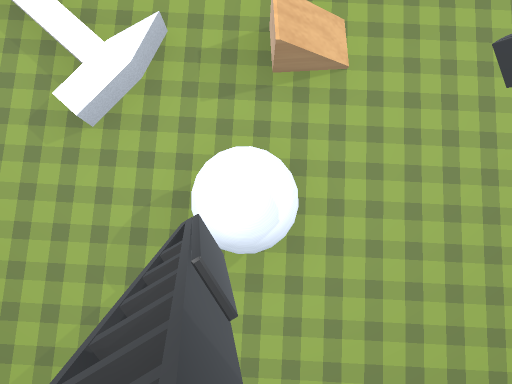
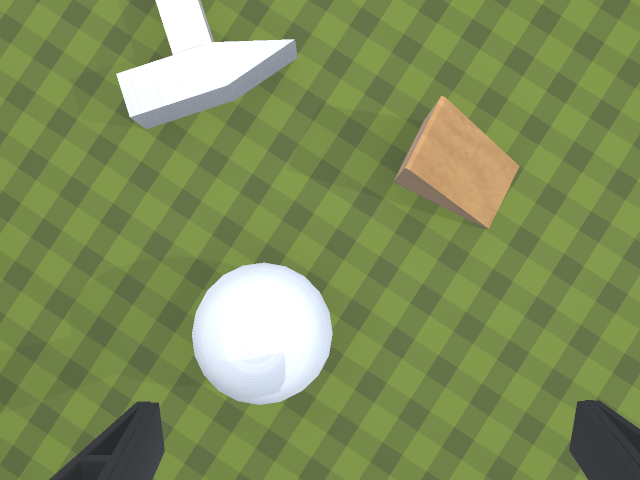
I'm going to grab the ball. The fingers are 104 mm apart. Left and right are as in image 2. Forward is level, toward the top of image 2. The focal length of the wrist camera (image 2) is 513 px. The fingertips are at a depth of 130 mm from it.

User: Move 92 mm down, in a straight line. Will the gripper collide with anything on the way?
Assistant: Yes

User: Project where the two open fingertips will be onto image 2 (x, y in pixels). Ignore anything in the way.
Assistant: (229, 358) and (470, 357)

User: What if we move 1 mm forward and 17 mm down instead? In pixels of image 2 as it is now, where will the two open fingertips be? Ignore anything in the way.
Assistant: (181, 403) and (543, 402)

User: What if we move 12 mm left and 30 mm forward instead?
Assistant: (117, 306) and (522, 304)

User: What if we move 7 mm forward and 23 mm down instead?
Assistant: (186, 379) and (534, 378)

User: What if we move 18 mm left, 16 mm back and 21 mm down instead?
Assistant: (123, 459) and (476, 459)

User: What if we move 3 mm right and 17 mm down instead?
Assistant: (190, 407) and (553, 406)

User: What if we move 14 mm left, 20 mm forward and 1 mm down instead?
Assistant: (112, 346) and (515, 344)
